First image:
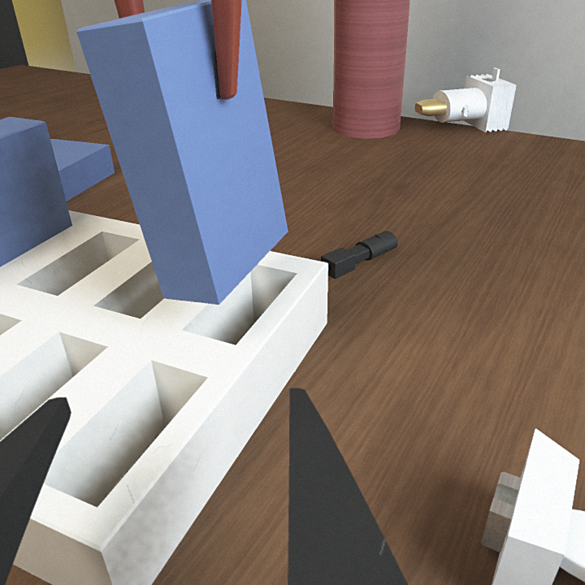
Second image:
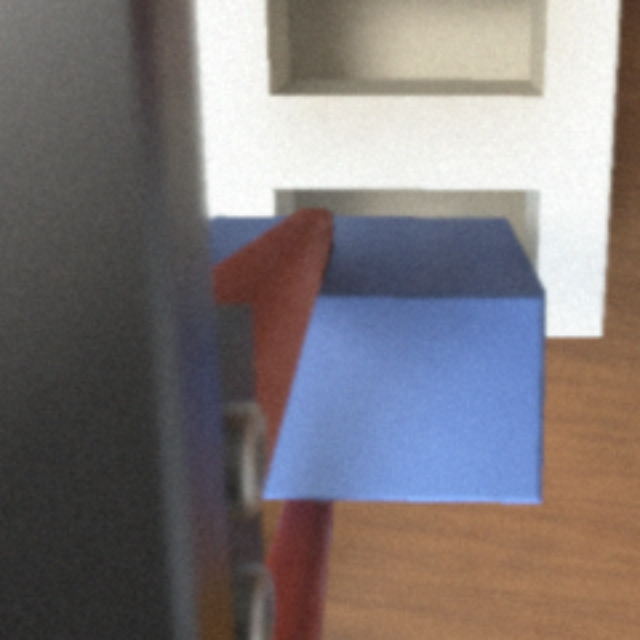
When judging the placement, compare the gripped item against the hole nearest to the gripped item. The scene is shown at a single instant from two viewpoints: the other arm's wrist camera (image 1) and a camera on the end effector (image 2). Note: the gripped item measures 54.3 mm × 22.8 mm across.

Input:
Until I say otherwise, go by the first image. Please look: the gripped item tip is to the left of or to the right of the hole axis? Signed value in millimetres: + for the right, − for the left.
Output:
-4

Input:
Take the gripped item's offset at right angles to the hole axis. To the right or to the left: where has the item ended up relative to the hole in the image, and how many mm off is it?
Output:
To the left, 4 mm

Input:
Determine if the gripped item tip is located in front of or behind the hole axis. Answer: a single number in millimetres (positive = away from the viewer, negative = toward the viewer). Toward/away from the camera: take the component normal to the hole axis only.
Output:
-7

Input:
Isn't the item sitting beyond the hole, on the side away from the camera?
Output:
No

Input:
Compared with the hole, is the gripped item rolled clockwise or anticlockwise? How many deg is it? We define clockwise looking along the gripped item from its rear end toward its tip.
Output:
0°

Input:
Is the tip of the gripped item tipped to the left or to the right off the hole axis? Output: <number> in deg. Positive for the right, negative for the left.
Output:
+8

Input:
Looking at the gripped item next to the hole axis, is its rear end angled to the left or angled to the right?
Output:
Left

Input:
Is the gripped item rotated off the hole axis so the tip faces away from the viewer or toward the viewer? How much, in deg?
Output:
Toward, 3°

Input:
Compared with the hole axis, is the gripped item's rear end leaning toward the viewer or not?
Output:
No

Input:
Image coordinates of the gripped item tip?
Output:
(230, 264)

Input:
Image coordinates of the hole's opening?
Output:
(243, 299)

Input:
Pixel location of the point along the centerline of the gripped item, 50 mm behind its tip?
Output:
(198, 130)

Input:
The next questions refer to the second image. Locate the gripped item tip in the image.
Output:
(360, 276)

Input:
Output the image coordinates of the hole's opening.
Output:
(407, 243)

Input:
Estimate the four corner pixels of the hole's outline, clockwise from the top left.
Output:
(272, 188), (541, 188), (537, 298), (276, 297)

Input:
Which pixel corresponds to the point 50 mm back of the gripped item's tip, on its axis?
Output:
(328, 329)

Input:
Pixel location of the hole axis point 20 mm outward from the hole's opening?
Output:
(404, 271)

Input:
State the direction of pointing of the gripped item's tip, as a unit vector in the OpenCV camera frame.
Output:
[0.03, -0.14, 0.99]

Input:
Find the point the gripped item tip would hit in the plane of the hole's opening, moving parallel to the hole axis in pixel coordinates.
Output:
(367, 246)

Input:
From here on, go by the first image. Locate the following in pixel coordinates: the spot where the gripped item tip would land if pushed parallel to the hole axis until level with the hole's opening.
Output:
(235, 310)
